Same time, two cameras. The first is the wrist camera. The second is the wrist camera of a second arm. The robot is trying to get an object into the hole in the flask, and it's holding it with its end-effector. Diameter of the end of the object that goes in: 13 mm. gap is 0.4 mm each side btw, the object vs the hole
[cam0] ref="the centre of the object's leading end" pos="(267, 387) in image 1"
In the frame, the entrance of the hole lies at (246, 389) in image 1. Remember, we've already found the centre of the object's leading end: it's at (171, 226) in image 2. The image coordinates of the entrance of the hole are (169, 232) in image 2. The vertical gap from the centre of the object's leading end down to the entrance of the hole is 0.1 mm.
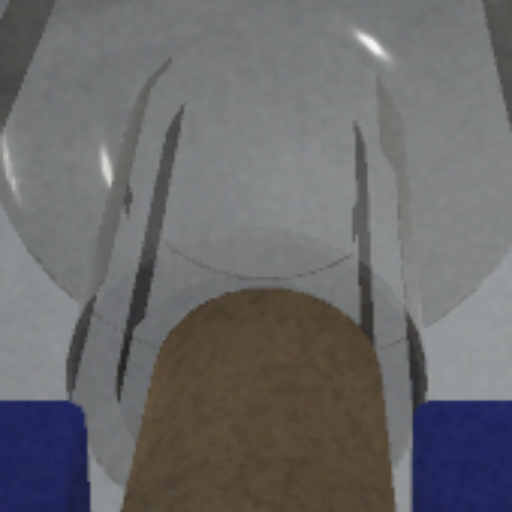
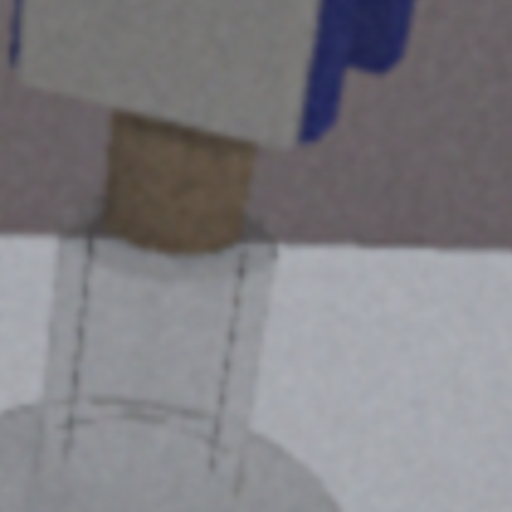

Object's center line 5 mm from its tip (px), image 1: (263, 453)
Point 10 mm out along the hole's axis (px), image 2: (183, 125)
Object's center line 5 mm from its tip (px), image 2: (178, 173)
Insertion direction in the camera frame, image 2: [-0.10, 0.87, 0.49]
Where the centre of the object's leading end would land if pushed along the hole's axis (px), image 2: (171, 227)
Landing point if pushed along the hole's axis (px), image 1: (267, 385)

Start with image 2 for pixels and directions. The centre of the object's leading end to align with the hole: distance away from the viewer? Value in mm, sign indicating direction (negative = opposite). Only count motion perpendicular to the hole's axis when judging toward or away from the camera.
-1.1

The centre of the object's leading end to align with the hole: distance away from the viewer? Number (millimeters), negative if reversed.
-1.1

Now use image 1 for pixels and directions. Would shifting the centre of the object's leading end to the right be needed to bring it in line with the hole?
No

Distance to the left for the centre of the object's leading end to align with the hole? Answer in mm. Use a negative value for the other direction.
1.1
